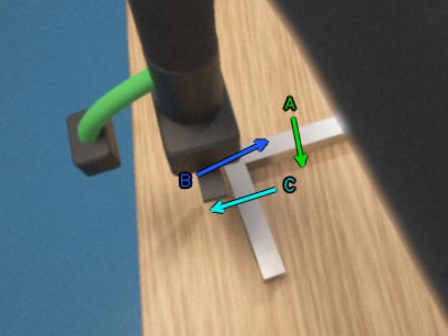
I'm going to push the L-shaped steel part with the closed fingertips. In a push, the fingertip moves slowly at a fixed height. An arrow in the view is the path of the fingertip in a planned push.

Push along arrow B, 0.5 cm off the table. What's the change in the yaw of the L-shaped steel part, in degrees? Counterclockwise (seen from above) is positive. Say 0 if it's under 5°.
-24
